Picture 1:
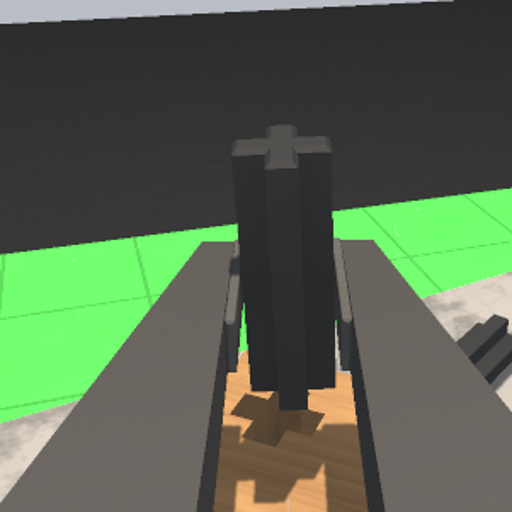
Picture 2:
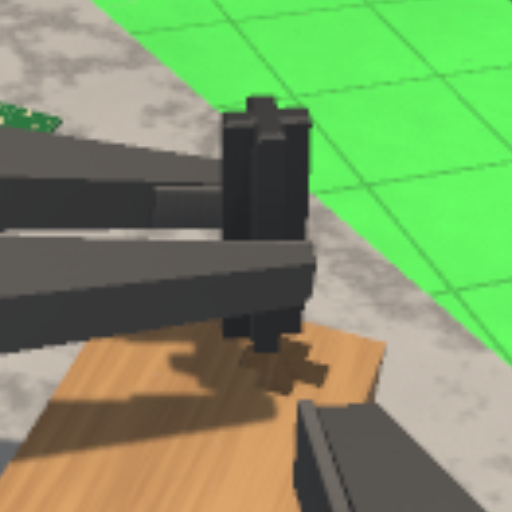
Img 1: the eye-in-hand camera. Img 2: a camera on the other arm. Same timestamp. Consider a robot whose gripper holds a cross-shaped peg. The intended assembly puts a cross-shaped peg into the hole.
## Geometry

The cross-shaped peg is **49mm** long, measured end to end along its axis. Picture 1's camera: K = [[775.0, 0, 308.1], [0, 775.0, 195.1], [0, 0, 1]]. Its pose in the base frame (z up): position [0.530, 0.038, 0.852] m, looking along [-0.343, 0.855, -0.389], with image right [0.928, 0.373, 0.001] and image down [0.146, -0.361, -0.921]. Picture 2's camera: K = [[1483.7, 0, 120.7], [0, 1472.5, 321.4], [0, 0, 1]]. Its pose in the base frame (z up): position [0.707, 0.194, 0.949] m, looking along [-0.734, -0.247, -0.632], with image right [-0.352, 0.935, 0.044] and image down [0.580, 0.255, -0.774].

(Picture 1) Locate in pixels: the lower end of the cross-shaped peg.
[293, 384]
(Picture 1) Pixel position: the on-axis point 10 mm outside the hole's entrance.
[276, 372]
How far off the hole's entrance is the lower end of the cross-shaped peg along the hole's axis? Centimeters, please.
1.19 cm
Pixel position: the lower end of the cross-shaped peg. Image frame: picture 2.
[261, 331]
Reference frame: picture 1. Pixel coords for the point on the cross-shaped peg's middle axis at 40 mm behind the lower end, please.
[283, 194]
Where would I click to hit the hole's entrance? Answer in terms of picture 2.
[284, 365]
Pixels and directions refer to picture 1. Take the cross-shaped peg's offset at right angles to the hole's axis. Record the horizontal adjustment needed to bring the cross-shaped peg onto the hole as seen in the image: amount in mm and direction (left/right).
3.2 mm left
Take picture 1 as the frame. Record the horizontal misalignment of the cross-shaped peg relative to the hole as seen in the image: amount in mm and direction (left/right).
3.2 mm right
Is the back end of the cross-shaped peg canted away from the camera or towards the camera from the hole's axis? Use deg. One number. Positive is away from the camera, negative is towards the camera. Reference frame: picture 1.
-5
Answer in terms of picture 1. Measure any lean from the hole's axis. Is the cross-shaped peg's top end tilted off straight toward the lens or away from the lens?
Toward the lens, 5 degrees.
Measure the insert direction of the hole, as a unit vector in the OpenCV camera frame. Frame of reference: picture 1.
[0.00, 0.92, 0.39]
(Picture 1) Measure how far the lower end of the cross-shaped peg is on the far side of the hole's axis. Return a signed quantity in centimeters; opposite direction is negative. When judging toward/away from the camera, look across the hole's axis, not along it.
-0.64
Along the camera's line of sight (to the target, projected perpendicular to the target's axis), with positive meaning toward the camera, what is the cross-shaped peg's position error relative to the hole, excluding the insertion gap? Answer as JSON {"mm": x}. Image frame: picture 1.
{"mm": 6.4}
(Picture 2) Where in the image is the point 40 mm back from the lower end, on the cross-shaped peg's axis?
[265, 158]
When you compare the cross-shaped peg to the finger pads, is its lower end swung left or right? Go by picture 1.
Right
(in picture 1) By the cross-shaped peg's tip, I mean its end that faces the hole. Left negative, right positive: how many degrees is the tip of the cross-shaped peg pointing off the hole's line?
2°
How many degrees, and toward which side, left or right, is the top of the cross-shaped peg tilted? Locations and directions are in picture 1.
2 degrees, left
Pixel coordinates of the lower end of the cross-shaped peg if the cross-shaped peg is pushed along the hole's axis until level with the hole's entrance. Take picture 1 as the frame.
[294, 435]
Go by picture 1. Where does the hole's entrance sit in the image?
[277, 414]
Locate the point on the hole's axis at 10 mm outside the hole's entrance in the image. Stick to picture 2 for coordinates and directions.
[289, 328]
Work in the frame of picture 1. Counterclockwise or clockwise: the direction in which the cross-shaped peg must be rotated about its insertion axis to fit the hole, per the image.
clockwise
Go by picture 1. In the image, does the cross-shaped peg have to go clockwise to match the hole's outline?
Yes.
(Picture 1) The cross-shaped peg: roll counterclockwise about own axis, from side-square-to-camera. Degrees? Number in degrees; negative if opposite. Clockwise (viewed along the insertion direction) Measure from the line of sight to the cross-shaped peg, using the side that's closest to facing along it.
-1
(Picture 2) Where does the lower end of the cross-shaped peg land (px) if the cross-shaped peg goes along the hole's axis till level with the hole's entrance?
[255, 376]
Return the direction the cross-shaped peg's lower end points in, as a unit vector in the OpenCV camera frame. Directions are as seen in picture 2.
[0.04, 0.79, 0.61]
